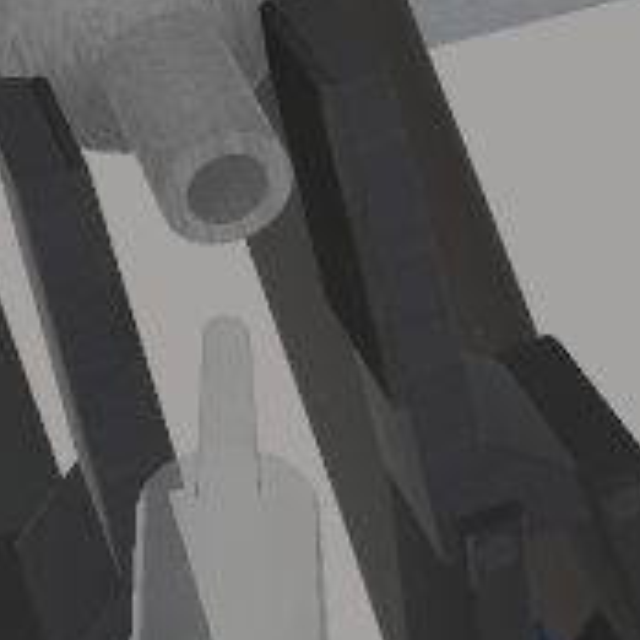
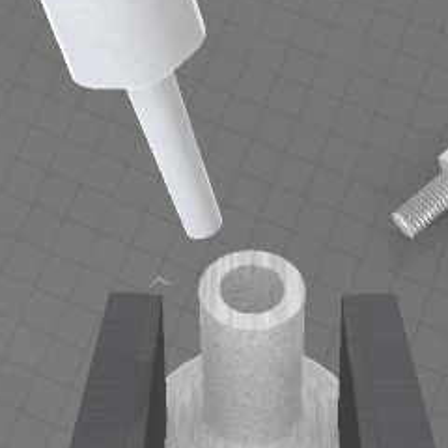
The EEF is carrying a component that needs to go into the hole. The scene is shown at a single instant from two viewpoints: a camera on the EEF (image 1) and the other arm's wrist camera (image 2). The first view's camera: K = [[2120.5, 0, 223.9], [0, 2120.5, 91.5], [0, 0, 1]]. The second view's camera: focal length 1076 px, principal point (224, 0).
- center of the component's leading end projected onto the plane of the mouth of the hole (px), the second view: (207, 313)
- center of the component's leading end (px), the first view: (226, 333)
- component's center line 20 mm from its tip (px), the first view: (228, 491)
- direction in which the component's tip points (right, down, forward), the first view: [-0.01, -0.53, 0.85]
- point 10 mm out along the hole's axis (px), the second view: (251, 226)
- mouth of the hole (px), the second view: (252, 288)

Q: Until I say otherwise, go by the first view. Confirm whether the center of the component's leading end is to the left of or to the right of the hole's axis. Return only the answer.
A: left
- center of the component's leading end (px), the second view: (204, 226)
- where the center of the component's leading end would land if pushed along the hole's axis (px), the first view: (181, 239)

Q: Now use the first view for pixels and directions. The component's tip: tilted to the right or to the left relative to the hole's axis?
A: right
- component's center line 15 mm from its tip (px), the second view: (162, 113)

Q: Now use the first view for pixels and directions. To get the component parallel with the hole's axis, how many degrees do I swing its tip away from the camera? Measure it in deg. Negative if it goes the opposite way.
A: -9.4

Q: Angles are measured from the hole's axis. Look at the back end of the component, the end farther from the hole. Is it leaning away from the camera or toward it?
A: Toward it
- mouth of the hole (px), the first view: (227, 189)
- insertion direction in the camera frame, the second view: [0.01, 0.85, 0.52]
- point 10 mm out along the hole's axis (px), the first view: (262, 256)

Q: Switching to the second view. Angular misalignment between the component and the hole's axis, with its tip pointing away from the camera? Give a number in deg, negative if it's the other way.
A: -7.3

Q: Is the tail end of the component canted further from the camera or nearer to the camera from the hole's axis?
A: further

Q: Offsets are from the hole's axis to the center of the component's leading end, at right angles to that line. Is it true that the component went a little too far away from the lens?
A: No

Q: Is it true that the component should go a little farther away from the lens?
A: Yes
